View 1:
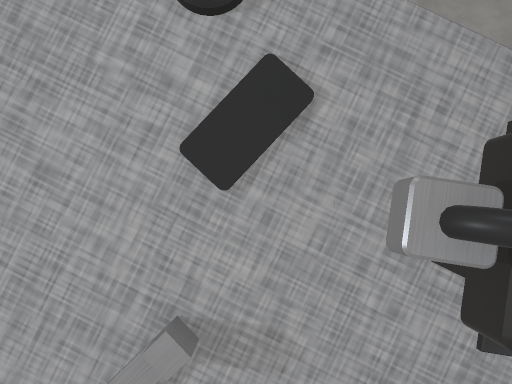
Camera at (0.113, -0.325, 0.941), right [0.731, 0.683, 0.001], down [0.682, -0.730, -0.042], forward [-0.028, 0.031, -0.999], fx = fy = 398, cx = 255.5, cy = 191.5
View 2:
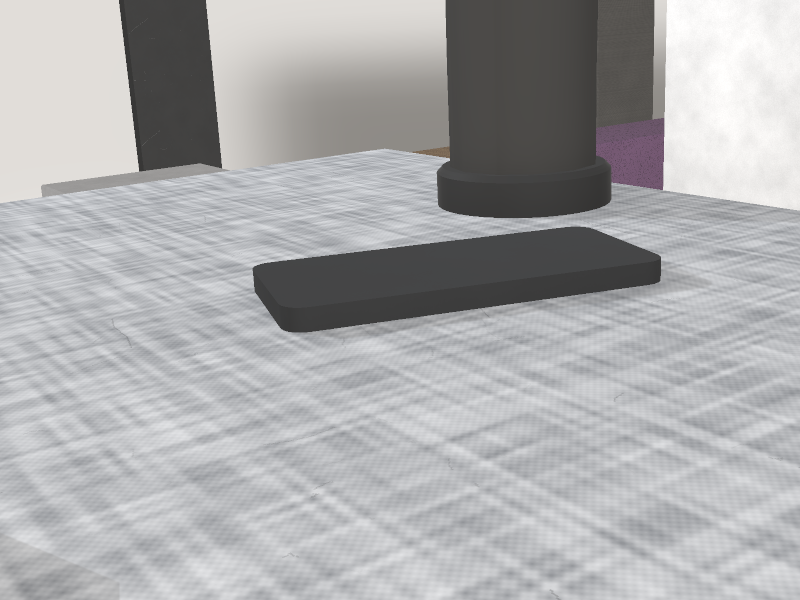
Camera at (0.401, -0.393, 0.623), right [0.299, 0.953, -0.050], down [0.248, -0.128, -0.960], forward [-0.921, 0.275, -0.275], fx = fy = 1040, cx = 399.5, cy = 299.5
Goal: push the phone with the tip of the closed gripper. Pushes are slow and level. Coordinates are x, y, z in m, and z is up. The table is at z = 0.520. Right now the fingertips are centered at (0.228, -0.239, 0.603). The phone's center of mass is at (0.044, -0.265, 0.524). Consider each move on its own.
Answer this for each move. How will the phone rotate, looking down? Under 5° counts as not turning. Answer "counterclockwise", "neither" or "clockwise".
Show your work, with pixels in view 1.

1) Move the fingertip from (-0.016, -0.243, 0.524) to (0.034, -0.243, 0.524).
Center of mass: (247, 122)
Path: (220, 69) to (254, 101)
Looking along the push, its line passes 0.022 m left of the center of mass.
Pushing on the left turns it clockwise.
Answer: clockwise

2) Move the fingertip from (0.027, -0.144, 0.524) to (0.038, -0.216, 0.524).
Center of mass: (247, 122)
Path: (312, 29) to (274, 84)
Looking along the push, its line passes 0.001 m left of the center of mass.
That leaves almost no lever to turn it.
Answer: neither

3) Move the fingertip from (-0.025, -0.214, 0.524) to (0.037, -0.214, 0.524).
Center of mass: (247, 122)
Path: (232, 43) to (275, 83)
Looking along the push, its line passes 0.051 m left of the center of mass.
Pushing on the left turns it clockwise.
Answer: clockwise
